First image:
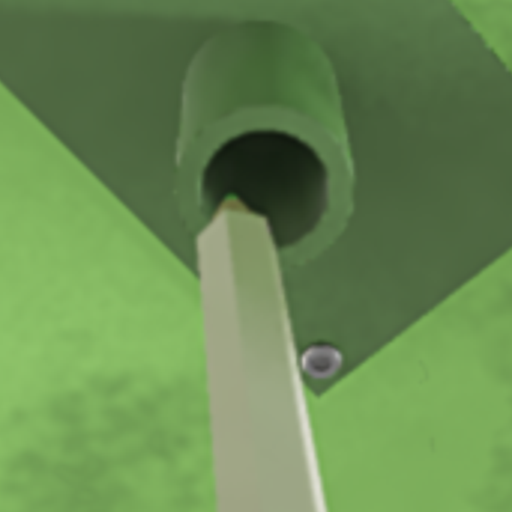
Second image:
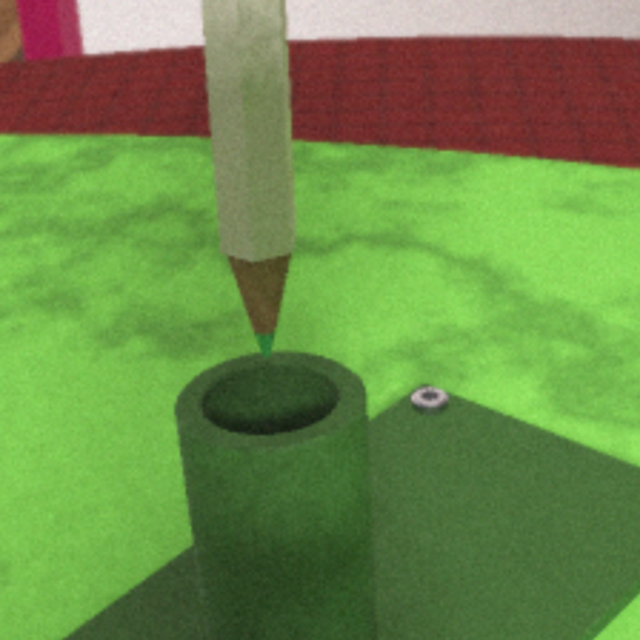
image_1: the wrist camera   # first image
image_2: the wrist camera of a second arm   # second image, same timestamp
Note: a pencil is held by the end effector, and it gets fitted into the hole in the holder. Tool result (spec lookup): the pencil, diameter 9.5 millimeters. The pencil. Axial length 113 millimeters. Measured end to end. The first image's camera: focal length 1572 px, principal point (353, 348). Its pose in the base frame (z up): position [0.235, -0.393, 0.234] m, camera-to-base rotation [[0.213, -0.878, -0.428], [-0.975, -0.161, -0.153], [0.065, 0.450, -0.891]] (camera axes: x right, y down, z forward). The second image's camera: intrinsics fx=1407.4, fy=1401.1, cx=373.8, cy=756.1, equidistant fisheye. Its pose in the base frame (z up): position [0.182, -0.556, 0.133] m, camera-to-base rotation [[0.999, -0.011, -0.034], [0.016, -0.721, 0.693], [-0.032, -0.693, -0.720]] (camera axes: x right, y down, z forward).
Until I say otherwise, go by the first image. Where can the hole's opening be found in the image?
(265, 191)
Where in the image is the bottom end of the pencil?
(230, 198)
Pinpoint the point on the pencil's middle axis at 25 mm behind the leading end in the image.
(240, 276)
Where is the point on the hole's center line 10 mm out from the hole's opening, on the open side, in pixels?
(266, 220)
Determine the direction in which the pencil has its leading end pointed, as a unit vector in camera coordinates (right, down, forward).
[-0.12, -0.44, 0.89]
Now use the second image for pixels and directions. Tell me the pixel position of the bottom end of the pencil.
(266, 355)
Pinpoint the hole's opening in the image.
(270, 396)
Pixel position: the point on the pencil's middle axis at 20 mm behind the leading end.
(256, 210)
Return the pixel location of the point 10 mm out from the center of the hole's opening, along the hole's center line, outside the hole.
(263, 324)
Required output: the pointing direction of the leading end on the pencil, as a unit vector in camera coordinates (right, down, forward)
[0.01, 0.66, 0.75]
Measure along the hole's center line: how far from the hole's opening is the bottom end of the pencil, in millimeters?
3.3 mm
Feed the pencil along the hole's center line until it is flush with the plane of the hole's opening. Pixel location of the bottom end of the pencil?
(268, 378)
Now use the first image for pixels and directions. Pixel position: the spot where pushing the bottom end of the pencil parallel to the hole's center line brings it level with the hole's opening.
(230, 189)
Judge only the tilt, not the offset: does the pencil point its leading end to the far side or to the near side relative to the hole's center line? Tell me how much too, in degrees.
0.8 degrees to the far side
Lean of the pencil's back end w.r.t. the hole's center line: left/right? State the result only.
right
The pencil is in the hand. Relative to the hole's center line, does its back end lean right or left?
right
